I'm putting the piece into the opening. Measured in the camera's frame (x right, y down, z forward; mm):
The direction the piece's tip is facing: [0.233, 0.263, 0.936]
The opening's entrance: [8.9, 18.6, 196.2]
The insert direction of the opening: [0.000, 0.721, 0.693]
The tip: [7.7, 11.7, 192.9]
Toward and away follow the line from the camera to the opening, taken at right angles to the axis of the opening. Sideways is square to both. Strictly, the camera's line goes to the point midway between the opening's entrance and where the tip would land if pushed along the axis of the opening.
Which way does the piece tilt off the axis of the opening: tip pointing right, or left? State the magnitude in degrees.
Right, 12°
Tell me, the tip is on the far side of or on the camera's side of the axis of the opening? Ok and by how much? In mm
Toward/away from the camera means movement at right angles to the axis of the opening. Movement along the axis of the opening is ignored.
Far side, 2 mm
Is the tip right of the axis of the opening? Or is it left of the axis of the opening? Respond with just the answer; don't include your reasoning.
Left
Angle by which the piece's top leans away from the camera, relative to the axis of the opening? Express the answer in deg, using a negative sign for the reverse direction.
-31
